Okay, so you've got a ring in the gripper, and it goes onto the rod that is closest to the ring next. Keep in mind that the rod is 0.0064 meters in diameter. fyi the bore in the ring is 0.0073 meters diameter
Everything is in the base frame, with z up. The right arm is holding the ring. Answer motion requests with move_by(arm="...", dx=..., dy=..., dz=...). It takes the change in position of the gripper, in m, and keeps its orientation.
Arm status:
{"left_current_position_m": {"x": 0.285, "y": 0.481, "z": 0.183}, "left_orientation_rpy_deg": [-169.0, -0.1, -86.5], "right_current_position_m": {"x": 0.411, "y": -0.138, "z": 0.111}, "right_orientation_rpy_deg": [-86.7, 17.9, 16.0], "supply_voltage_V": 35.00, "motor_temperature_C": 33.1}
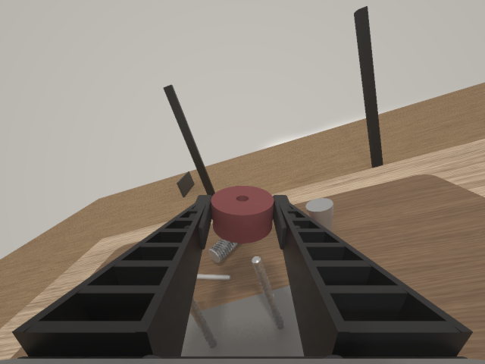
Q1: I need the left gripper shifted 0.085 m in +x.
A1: move_by(arm="left", dx=0.085, dy=0.000, dz=0.000)
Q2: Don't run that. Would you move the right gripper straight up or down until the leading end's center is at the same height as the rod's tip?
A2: move_by(arm="right", dx=0.000, dy=0.000, dz=-0.030)
